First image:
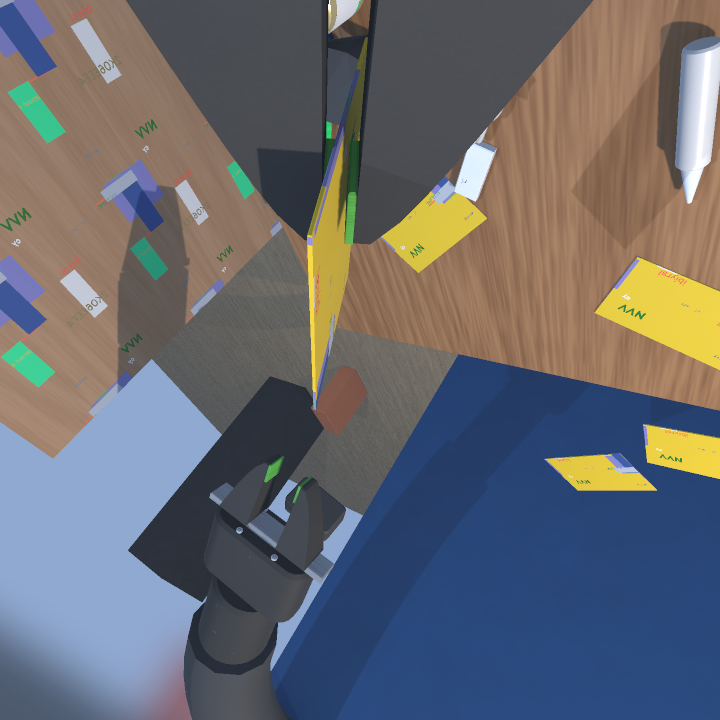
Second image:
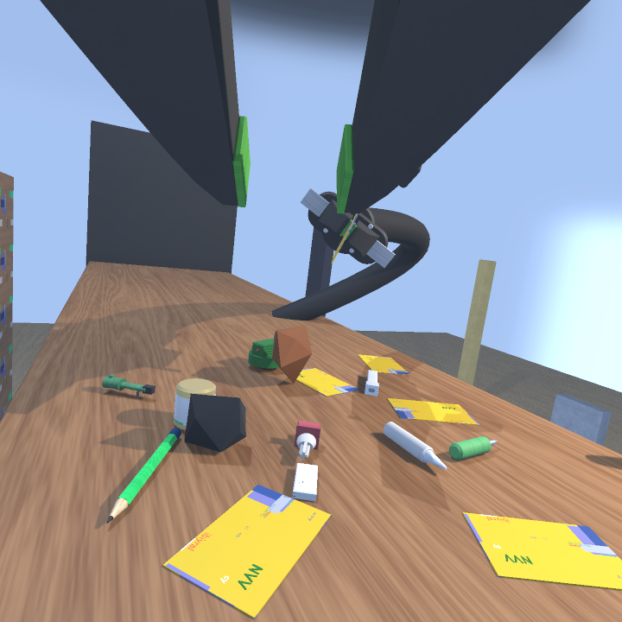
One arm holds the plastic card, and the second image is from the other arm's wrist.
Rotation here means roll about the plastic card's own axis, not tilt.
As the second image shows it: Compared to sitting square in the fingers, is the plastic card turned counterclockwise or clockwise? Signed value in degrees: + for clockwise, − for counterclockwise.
-9.2

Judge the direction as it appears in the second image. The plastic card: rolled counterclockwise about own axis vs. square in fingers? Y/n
yes

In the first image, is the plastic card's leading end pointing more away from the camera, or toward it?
away

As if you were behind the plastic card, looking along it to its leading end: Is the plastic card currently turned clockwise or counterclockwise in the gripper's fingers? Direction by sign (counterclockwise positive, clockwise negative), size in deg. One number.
-9.2

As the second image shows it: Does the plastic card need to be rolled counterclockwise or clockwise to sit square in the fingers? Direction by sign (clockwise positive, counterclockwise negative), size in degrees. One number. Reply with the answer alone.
+9.2
